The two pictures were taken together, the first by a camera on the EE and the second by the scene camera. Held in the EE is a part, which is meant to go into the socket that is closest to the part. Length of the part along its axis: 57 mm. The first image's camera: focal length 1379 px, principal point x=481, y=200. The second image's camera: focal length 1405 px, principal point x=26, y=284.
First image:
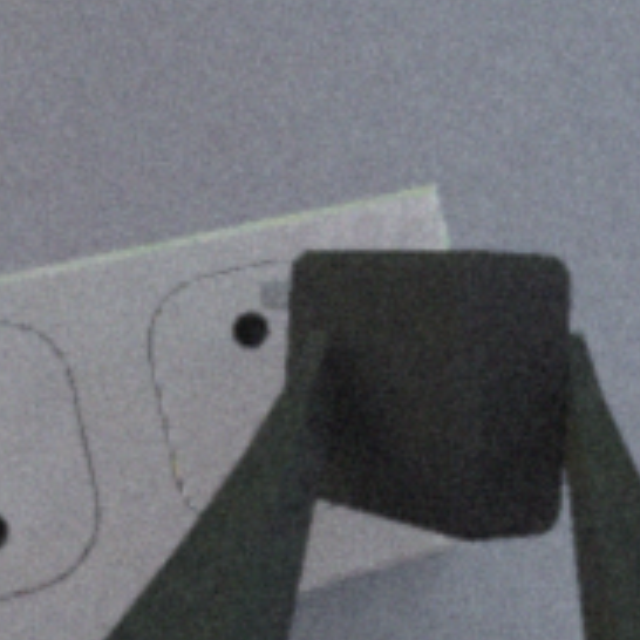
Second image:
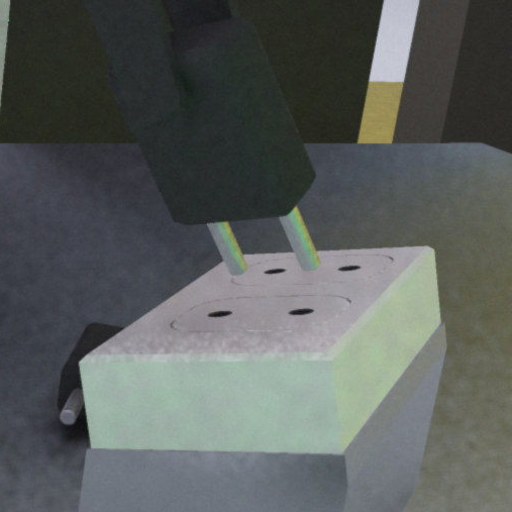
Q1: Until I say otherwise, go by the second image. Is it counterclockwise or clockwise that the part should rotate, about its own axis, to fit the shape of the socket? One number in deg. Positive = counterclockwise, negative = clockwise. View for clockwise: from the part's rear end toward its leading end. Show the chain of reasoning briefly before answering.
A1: Across its leading end, its midline runs from x=232, y=272 to x=320, y=266
Matched to the socket, that would run from x=227, y=279 to x=324, y=259
So it's rolled about 14° clockwise
=> 14

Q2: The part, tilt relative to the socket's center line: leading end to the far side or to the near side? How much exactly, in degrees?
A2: 16° to the far side

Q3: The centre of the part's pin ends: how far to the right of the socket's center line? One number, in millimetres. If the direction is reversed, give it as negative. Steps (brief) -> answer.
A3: Leading end at x=275, y=269, socket at x=260, y=313
Gap along the axis ≈ 9.8 mm
Pushed straight in, it lands at x=279, y=312
Its miss has a component of 19.8 px right
Scale that way ≈ 4.55 px/mm
Offset = 19.8 / 4.55 = 4.4 mm
=> 4.4

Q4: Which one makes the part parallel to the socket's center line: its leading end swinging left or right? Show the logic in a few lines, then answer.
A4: Leading end at x=275, y=269
50 mm back along its center line: x=187, y=72
If it were straight, that would be at x=249, y=42
The difference has a component of 64.2 px left
At about 4.81 px/mm, that's 64.2 / 4.81 = 13.3 mm
Its rear end leans asin(13.3 / 50) = 15° that way, so its leading end points right
=> Left

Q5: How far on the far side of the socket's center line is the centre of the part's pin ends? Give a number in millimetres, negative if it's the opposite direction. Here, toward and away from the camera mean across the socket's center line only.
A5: -1.6

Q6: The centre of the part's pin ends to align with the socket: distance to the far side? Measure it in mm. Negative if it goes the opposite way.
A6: 1.6
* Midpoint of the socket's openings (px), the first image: x=265, y=393
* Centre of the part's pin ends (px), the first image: x=267, y=361
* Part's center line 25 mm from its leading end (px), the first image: x=363, y=374
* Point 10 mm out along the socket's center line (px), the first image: x=274, y=393
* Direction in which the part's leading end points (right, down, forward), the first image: [-0.61, 0.02, 0.79]
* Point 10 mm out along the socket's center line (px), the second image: x=254, y=269
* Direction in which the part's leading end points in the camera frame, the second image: [0.43, 0.81, 0.39]
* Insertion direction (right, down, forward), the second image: [0.15, 0.97, 0.20]
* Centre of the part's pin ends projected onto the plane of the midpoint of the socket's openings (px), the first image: x=258, y=362

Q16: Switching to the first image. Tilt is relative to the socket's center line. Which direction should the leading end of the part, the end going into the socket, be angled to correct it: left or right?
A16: right

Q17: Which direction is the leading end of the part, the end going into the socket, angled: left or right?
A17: left
